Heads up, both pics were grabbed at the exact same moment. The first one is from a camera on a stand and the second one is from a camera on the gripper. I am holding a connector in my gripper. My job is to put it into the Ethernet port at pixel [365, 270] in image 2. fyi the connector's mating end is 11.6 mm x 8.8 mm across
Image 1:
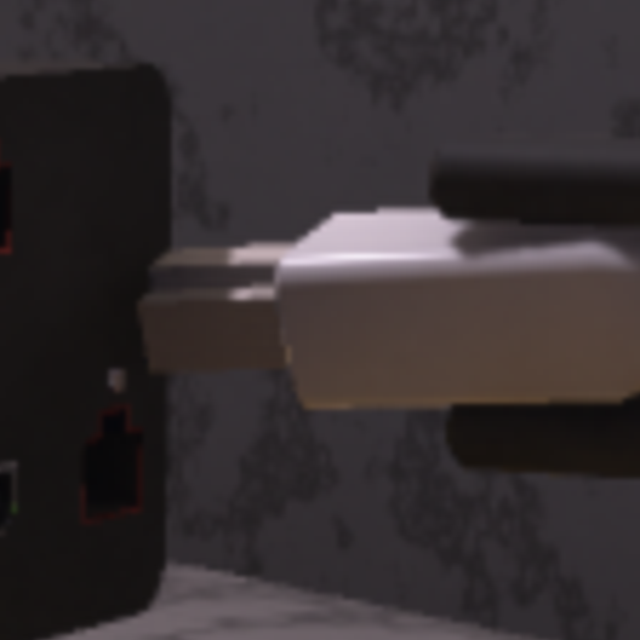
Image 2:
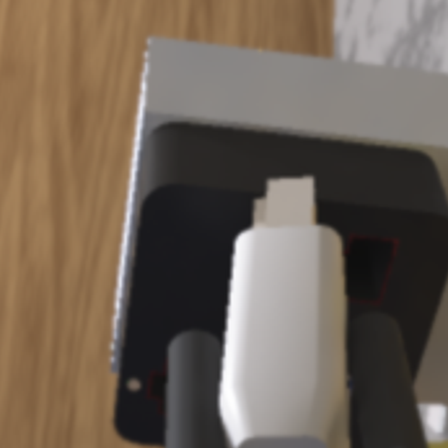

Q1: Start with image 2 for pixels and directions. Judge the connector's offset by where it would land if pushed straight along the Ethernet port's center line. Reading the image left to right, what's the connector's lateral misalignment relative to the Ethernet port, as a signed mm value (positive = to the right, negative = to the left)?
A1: -9.2 mm
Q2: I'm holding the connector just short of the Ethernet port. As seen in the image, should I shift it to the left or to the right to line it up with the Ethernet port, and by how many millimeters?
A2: To the right, 9.2 mm
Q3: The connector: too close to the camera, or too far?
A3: Too close
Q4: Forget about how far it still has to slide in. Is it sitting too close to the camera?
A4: Yes
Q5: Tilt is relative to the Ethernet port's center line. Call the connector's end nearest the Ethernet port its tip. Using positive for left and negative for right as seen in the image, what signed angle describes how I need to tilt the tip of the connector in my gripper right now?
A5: 6°
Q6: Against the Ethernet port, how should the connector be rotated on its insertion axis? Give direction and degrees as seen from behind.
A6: Clockwise 15°
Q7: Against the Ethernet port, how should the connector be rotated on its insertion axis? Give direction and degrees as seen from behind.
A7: Clockwise 15°
